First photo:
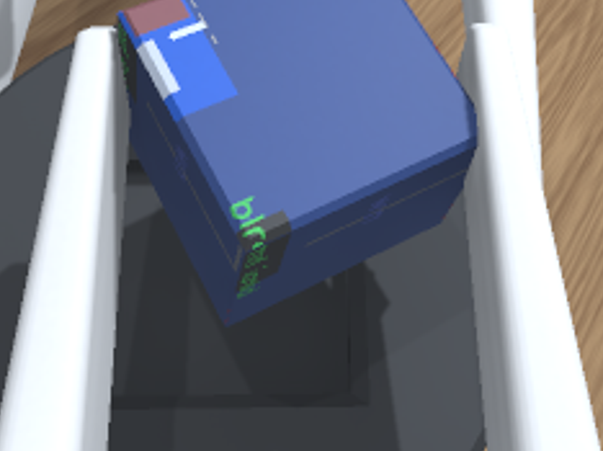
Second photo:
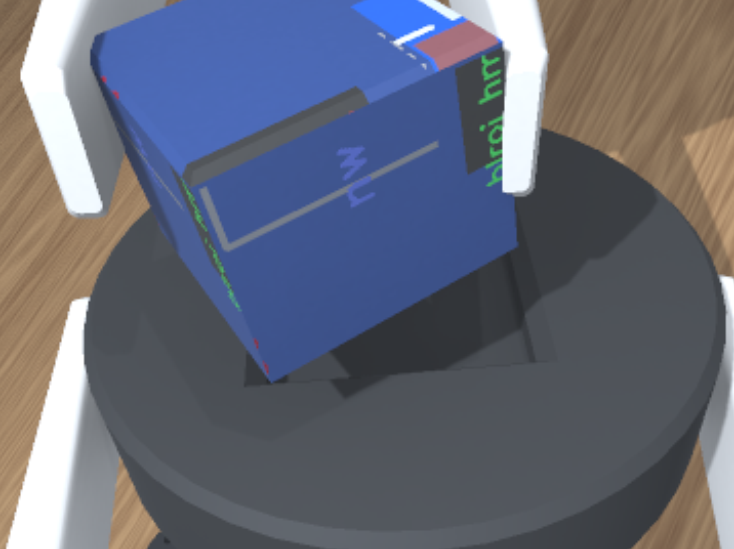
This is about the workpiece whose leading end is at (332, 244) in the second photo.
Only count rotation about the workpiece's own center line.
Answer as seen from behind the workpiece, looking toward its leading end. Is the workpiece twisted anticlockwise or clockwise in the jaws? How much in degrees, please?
28 deg anticlockwise
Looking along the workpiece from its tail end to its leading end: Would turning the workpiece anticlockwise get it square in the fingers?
No
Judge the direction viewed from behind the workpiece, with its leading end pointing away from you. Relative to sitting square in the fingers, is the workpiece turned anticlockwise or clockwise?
Anticlockwise
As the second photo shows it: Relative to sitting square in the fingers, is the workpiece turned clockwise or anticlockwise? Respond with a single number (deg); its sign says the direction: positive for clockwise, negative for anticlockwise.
-28
